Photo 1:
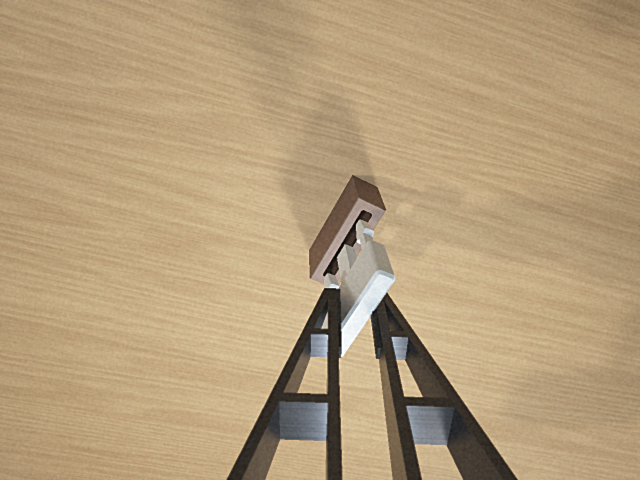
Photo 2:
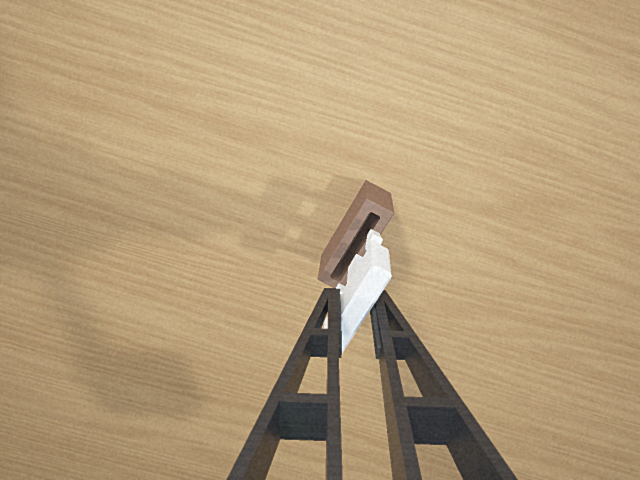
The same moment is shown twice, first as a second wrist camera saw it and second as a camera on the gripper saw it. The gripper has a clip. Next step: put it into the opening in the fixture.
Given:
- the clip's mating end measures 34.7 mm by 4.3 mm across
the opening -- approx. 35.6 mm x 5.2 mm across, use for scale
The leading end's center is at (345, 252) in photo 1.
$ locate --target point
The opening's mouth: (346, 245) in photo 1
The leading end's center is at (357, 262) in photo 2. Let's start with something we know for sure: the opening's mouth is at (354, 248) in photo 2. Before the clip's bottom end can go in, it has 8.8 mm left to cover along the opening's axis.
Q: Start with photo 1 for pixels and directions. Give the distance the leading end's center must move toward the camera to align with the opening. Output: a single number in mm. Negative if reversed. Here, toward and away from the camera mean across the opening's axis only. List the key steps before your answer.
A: Photo 1: leading end at (345, 252), opening at (346, 245)
Photo 2: leading end at (357, 262), opening at (354, 248)
Let g be the gap along the axis, d the offset away from photo 1's camera, and s the offset to the right in photo 1
s ≈ -0.9 mm
In photo 1 it looks 2.4 mm out along the axis: 0.5 g + 0.87 d = 2.4
In photo 2 it looks 5.8 mm out along the axis: 0.44 g - 0.89 d + 0.15 s = 5.8
Solving: g = 8.8 mm, d = -2.3 mm
Final answer: -2.3
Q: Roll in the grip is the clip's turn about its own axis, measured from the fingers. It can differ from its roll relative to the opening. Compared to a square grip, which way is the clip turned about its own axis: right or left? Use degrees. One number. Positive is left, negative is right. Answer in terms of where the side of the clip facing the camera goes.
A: -25
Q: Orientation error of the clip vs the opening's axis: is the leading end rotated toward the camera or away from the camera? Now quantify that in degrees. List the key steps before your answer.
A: If it were straight, the clip would be seen about 31° from end-on
It's seen about 33° from end-on
Its back end leans 33 - 31 = 2° away from the camera, so its leading end points toward the camera
Final answer: toward, 2°
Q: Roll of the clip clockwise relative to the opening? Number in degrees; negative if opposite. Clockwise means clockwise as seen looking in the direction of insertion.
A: -1
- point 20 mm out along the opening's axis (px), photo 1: (351, 271)
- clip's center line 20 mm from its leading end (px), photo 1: (351, 280)
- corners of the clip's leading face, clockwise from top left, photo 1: (359, 219), (369, 223), (332, 282), (323, 279)
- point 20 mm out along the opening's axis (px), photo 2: (353, 270)
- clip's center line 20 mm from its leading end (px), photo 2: (355, 285)
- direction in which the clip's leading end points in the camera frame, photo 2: [0.09, -0.39, 0.92]
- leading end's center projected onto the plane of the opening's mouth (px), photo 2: (357, 252)
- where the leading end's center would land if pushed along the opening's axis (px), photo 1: (343, 241)
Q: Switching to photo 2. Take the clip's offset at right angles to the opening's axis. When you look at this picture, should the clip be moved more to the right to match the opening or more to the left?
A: left
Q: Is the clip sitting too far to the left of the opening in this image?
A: No
